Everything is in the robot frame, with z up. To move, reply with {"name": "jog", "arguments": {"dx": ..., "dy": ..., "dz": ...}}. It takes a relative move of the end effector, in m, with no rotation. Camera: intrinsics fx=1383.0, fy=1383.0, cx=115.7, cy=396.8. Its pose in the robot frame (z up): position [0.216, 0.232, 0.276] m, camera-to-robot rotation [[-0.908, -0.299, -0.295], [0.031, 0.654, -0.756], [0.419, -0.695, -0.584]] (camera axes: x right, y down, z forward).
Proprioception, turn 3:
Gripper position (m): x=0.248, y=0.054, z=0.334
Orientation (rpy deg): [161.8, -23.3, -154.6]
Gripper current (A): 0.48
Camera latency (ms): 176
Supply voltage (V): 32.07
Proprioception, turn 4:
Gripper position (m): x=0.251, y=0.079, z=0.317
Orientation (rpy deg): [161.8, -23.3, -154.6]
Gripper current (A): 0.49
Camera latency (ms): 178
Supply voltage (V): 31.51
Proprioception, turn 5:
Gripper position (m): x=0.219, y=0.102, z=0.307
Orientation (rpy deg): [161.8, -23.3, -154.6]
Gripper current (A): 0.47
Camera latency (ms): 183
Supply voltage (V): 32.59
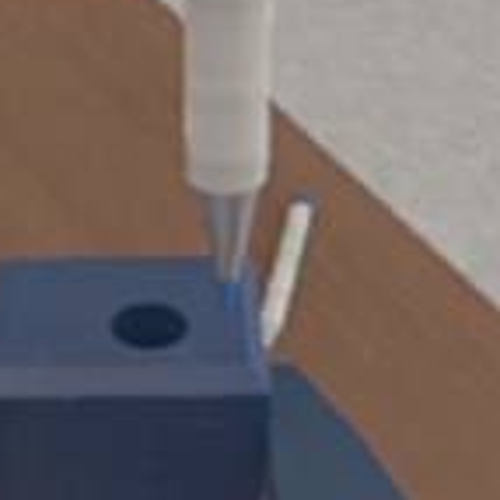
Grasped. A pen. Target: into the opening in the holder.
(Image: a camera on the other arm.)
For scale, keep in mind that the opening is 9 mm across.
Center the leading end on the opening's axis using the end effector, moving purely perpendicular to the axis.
{"name": "jog", "arguments": {"dx": 0.008, "dy": -0.001, "dz": -0.004}}
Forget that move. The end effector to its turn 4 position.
{"name": "jog", "arguments": {"dx": 0.032, "dy": -0.023, "dz": 0.010}}
